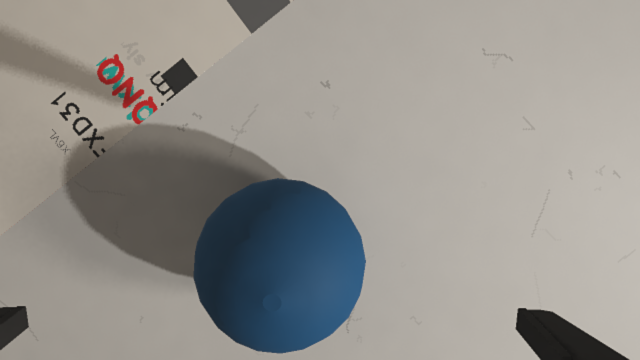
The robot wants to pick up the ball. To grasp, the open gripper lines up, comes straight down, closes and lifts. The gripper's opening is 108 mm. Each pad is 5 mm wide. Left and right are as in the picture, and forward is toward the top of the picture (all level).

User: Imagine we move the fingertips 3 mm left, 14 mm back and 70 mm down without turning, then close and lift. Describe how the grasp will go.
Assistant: It's held firmly, and lifts cleanly.

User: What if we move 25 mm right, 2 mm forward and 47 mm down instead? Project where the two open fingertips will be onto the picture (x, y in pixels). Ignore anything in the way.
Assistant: [197, 236] and [530, 237]

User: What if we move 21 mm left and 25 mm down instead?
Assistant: [10, 270] and [401, 272]

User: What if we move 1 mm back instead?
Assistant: [29, 320] and [515, 322]

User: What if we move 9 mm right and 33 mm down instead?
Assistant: [131, 259] and [497, 261]

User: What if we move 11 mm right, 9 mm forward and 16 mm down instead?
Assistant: [110, 251] and [535, 253]
